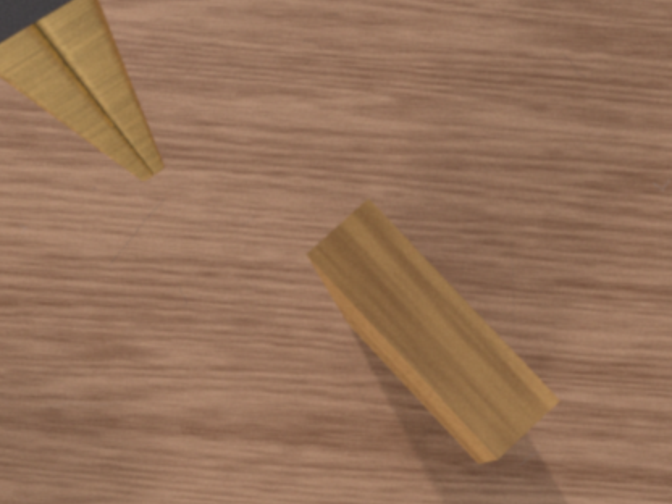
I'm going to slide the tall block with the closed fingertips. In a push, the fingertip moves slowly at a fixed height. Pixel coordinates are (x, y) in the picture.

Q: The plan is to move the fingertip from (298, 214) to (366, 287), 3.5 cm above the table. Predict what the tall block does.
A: It slides along with almost no turn.
